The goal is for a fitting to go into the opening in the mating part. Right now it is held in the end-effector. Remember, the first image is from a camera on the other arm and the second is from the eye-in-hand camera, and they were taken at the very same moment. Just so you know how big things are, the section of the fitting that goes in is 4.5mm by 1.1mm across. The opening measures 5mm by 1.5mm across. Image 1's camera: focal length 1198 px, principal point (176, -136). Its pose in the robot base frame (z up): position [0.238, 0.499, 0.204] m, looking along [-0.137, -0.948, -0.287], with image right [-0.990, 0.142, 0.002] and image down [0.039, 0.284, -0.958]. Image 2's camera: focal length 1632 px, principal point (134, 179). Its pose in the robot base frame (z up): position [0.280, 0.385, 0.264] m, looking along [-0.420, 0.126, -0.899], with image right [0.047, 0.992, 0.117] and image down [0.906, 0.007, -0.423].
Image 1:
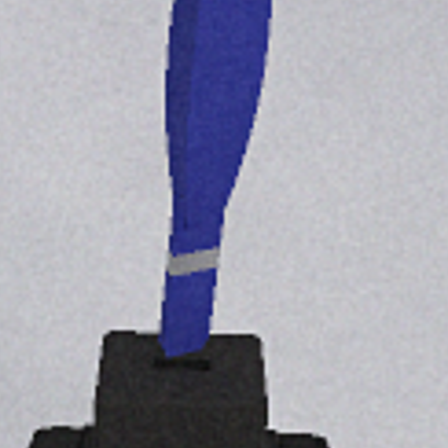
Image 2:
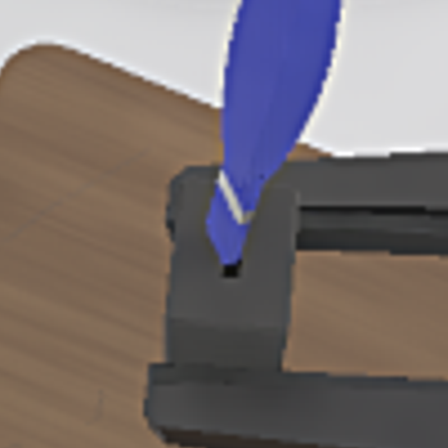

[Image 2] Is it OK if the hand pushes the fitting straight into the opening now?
Not yet. Tilt the fitting's back end 6° left and 5° towards the camera, pivoting on its leading end. Roll it 28° clockwise, as seen from its back end. Move the fitting 1.2 mm right. Then push it straight in.
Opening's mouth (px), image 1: (181, 364)
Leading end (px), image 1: (182, 350)
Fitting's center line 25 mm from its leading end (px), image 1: (212, 91)
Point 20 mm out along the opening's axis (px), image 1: (186, 145)
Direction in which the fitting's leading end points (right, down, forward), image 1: [-0.10, 0.96, 0.26]
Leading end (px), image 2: (220, 247)
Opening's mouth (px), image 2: (233, 252)
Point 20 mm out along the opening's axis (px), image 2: (244, 146)
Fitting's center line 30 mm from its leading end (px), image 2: (279, 52)
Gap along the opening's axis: 0.6 mm
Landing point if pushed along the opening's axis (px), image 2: (220, 250)
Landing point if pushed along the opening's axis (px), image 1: (182, 356)
